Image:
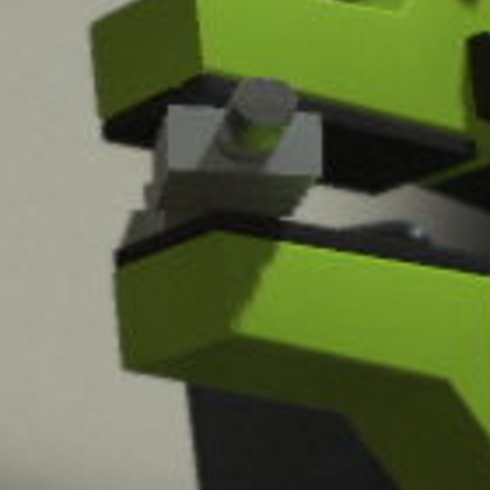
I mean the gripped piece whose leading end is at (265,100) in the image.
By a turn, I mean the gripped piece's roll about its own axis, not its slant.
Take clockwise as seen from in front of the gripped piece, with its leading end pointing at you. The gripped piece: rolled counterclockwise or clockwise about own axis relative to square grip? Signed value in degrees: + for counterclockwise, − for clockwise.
-5

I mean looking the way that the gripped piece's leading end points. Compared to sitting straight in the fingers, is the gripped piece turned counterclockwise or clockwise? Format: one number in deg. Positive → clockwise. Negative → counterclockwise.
-5
